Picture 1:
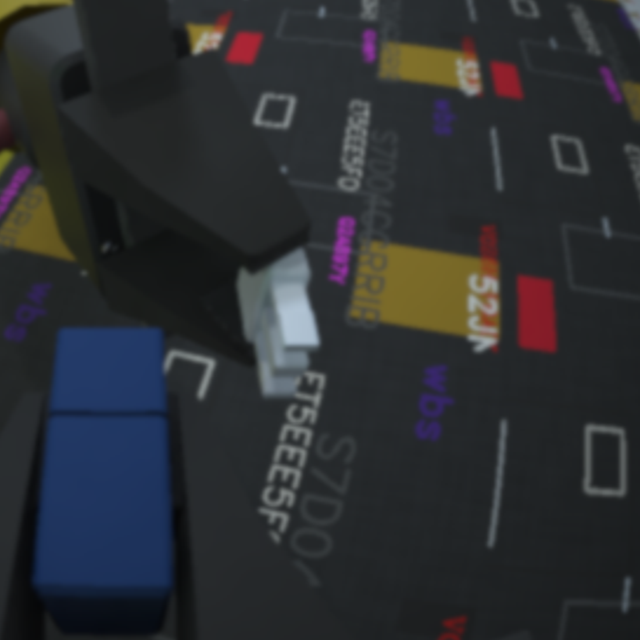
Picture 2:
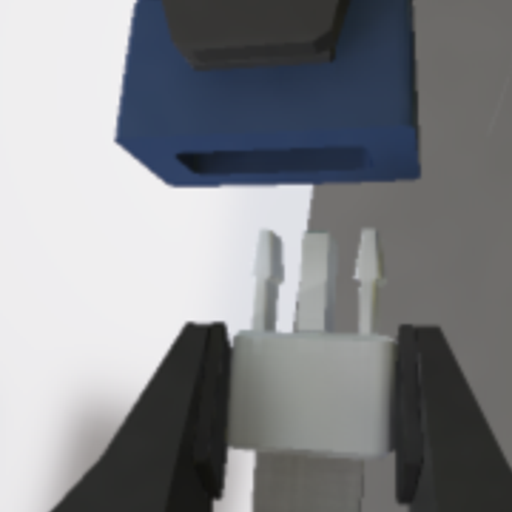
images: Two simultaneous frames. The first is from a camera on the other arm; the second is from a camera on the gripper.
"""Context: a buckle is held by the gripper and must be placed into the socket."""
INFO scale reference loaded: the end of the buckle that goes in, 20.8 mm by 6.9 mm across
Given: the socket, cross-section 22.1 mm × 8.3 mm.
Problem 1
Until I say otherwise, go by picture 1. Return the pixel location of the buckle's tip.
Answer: [290, 372]

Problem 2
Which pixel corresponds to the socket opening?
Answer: [112, 381]

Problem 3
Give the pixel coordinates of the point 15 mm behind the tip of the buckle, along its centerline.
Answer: [278, 315]

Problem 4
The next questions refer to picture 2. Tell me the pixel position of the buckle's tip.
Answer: [320, 234]

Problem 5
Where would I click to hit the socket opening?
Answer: [274, 161]

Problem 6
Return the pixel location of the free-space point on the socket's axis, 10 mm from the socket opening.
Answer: [271, 247]

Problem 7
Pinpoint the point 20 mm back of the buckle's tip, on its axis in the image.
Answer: [314, 360]

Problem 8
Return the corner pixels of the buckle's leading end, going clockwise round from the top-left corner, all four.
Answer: [258, 229], [375, 229], [382, 238], [270, 238]

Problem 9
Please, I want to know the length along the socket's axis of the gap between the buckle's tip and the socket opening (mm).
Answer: 0 mm

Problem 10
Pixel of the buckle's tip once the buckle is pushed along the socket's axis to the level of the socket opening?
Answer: [320, 231]

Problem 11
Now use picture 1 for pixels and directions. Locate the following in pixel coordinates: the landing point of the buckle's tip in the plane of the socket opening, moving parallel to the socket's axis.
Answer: [290, 374]

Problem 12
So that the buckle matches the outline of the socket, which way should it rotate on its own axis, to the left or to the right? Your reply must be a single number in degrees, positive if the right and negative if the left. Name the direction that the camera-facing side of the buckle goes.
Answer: -3.4

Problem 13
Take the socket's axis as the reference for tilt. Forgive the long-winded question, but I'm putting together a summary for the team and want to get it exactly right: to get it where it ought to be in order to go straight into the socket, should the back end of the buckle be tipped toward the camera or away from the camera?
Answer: Away

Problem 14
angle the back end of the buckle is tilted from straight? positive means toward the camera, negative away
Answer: +2.0°

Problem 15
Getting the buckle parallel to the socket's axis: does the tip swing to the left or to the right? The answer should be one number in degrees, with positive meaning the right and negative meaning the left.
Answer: 0.5

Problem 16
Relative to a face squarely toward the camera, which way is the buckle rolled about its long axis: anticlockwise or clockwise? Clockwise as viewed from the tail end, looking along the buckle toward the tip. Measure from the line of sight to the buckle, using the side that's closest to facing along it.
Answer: Anticlockwise

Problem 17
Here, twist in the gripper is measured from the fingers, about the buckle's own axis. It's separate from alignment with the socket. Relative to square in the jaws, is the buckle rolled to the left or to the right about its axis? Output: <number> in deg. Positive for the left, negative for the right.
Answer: -11.6

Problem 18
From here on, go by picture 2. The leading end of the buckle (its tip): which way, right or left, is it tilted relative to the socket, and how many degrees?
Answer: Right, 1.9°

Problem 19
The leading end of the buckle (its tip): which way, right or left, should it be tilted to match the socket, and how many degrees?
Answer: Left, 1.9°
